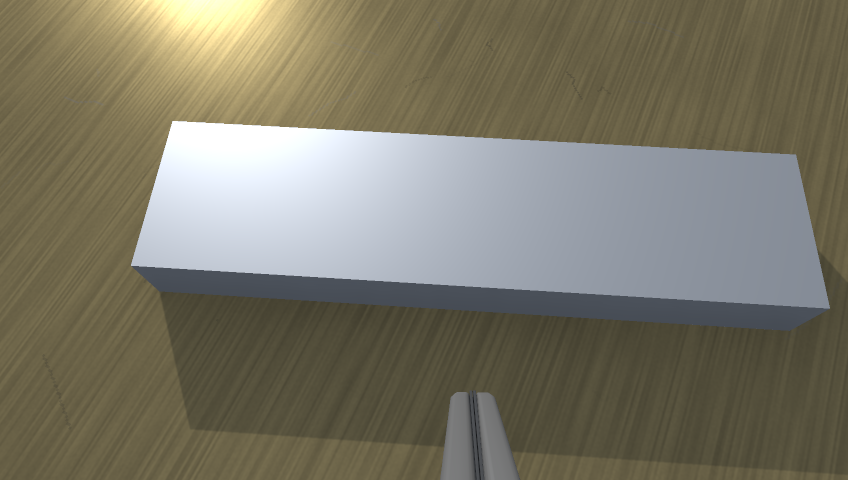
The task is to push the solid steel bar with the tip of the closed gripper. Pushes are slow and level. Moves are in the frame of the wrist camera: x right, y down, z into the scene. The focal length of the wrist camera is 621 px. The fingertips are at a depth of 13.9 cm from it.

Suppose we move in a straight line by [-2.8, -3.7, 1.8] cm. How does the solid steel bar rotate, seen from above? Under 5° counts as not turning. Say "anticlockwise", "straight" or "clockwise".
clockwise

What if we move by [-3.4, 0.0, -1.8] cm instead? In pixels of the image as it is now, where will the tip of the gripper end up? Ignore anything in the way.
[301, 424]

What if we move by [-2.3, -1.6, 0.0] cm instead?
[368, 327]
